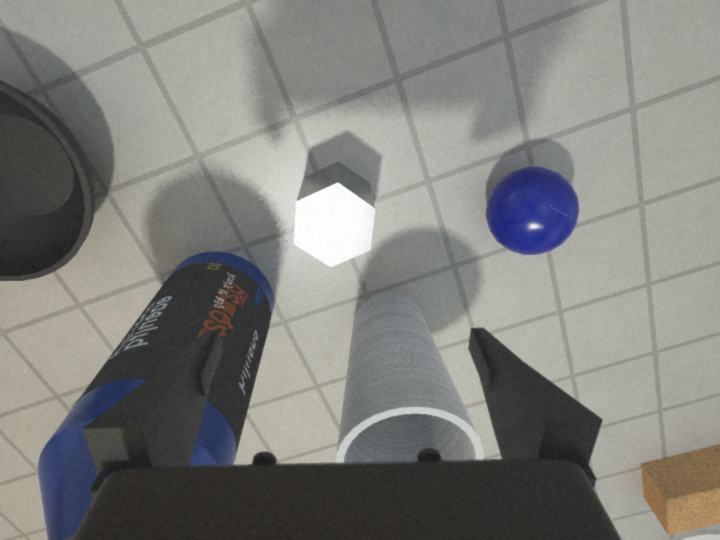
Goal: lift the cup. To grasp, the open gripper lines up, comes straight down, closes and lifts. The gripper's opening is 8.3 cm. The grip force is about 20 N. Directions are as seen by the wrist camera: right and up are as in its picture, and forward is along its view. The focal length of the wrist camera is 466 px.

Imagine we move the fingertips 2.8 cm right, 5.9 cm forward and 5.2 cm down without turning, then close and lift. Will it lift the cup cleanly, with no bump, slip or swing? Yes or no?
Yes

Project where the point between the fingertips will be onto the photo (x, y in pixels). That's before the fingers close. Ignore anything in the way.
[411, 432]
